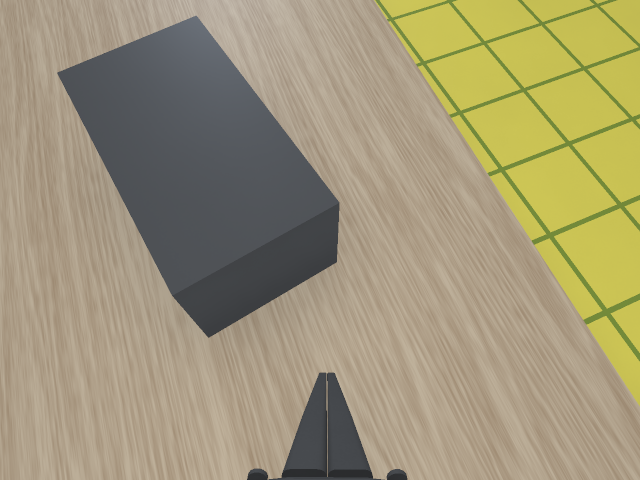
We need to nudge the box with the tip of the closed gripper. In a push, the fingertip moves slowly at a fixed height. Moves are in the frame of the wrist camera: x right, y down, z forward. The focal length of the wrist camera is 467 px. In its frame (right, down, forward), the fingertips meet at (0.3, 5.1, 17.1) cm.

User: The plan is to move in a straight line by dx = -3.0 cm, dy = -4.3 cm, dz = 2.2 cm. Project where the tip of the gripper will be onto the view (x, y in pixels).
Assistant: (253, 257)

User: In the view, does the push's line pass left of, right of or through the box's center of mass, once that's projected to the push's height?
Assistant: Through it

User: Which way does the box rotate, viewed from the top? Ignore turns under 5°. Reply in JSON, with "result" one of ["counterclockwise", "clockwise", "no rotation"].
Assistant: {"result": "no rotation"}
